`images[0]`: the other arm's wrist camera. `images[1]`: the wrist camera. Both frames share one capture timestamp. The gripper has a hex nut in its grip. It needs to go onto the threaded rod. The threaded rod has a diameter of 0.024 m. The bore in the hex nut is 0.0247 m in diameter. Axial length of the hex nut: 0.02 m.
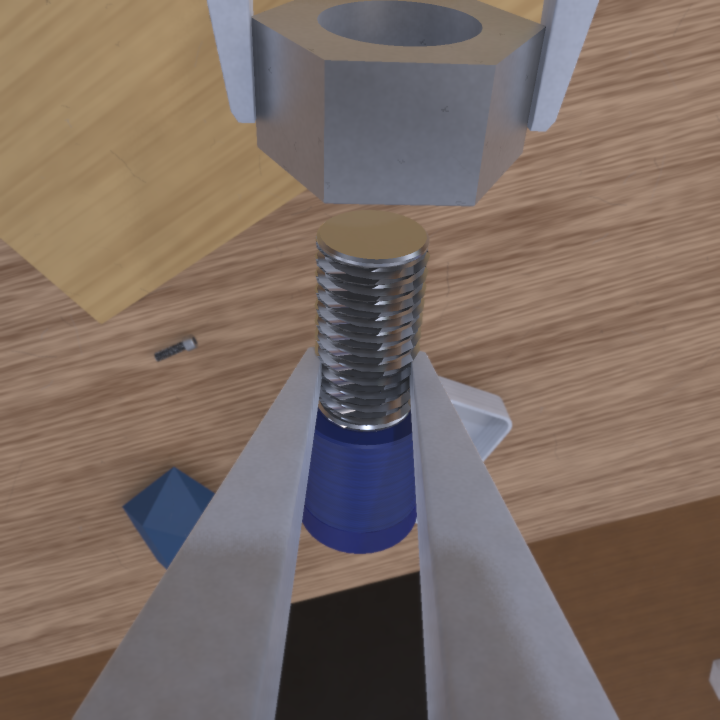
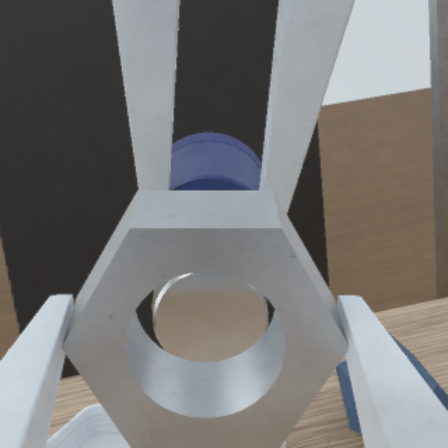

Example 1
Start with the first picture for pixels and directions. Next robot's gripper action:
Swing the hex nut's tail end 2.7° away from the camera, pivoting on its leading end. Shift the hex nut 2 mm left and 15 mm away from the camera. Then slide it straight on.
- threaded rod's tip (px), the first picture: (373, 233)
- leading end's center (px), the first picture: (390, 151)
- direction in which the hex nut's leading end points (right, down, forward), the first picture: [-0.04, 0.77, 0.63]
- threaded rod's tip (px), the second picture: (210, 320)
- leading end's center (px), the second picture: (205, 297)
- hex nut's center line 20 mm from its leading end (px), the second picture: (205, 346)
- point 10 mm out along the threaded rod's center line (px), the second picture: (210, 343)
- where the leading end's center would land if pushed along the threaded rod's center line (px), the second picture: (205, 248)
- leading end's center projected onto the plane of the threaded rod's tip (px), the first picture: (383, 271)

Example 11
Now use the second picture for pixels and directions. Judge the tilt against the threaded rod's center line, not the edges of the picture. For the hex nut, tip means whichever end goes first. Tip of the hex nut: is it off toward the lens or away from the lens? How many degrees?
Away from the lens, 2.7°
